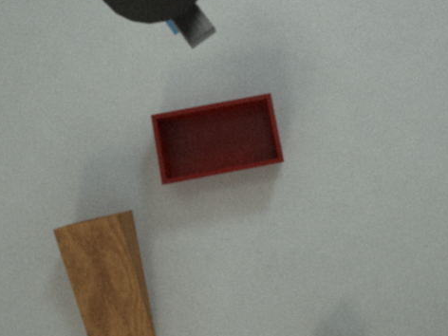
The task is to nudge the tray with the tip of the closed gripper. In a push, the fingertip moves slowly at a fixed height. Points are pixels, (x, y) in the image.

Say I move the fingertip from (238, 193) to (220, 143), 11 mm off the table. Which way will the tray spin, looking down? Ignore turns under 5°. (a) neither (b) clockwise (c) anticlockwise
a
